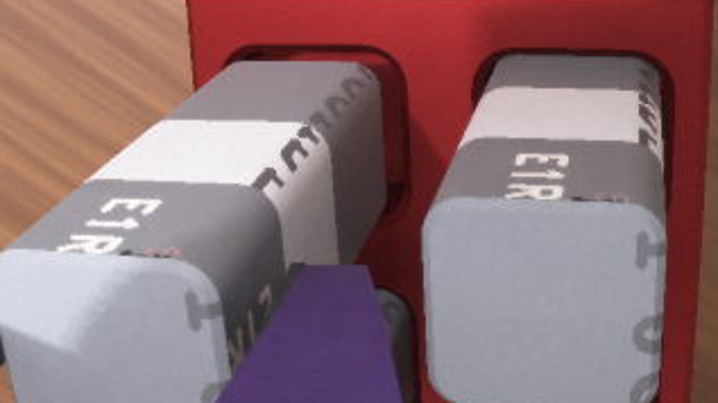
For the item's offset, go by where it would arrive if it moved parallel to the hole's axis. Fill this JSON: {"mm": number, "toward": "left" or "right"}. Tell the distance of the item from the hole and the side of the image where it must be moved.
{"mm": 1, "toward": "right"}

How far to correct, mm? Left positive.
-1 mm
